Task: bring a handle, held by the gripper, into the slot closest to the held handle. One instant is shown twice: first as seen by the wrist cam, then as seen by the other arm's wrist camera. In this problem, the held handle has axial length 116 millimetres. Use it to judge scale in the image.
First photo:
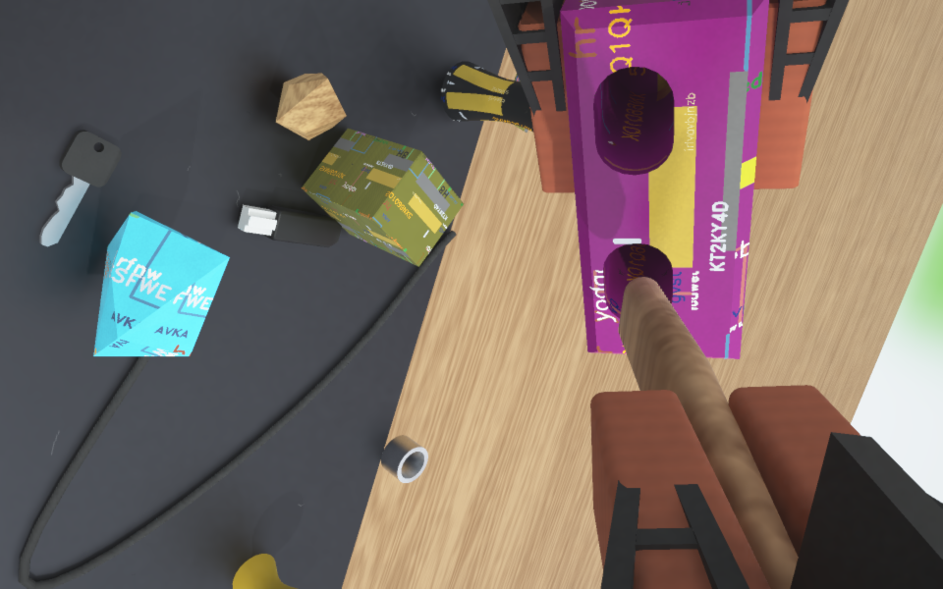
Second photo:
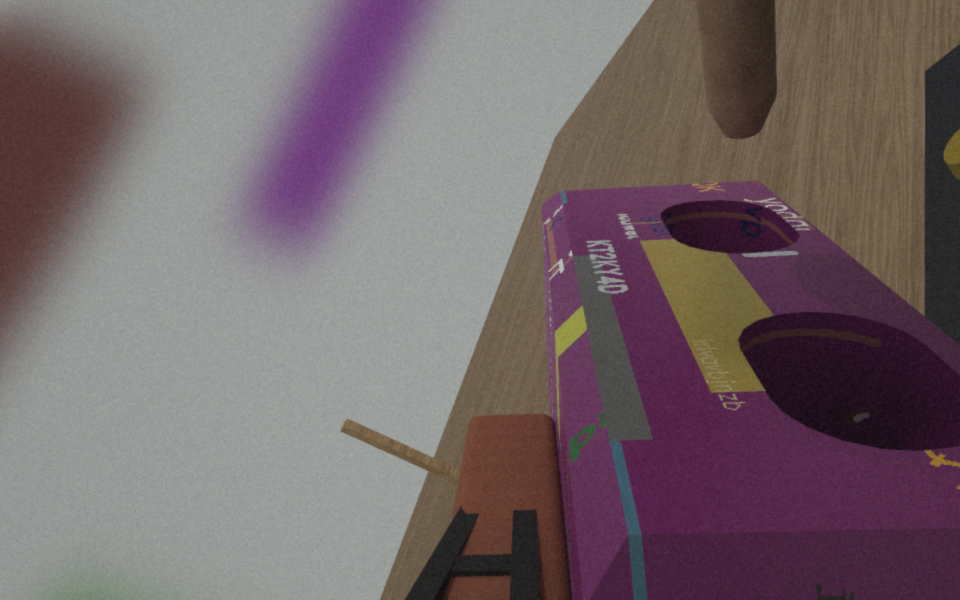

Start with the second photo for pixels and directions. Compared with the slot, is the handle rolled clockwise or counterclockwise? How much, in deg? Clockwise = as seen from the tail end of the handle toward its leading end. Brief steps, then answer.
Across its leading end, its midline runs from (720, 120) to (760, 114)
Matched to the slot, that would run from (721, 122) to (760, 112)
So it's rolled about 11° clockwise
Answer: clockwise, 11 degrees
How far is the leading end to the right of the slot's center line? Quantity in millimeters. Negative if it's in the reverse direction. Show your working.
Leading end at (740, 117), slot at (725, 224)
Gap along the axis ≈ 12.0 mm
Pushed straight in, it lands at (732, 237)
Its miss has a component of 7.4 px right
Scale that way ≈ 10.15 px/mm
Offset = 7.4 / 10.15 = 0.7 mm
Answer: +0.7
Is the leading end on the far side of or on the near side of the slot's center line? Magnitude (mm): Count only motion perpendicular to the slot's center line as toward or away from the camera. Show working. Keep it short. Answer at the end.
The second photo: leading end at (740, 117), slot at (725, 224)
The first photo: leading end at (635, 304), slot at (637, 285)
Let g be the gap along the axis, d the offset away from the second photo's camera, and s the offset to the right in the second photo
s ≈ 0.7 mm
In the second photo it looks 10.1 mm out along the axis: 0.95 g + 0.3 d = 10.1
In the first photo it looks 3.4 mm out along the axis: 0.59 g + 0.79 d - 0.13 s = 3.4
Solving: g = 12.1 mm, d = -4.6 mm
Answer: near side, 4.6 mm
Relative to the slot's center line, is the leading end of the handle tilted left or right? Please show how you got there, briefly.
Leading end at (740, 117)
10 mm back along its center line: (734, 17)
If it were straight, that would be at (748, 3)
The difference has a component of 13.2 px left
At about 12.13 px/mm, that's 13.2 / 12.13 = 1.1 mm
Its tail end leans asin(1.1 / 10) = 6° that way, so its leading end points right
Answer: right
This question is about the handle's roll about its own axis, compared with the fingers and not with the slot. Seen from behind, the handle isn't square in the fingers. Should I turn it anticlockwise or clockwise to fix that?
anticlockwise
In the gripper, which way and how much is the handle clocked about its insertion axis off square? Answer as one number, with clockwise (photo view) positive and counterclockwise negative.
9°
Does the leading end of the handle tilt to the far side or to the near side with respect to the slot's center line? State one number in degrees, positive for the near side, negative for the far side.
-23
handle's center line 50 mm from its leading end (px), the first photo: (705, 445)
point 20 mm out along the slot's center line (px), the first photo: (630, 356)
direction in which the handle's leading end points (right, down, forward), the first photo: [0.07, -0.28, 0.96]
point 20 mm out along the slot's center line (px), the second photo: (738, 24)
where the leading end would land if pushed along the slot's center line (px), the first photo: (640, 264)
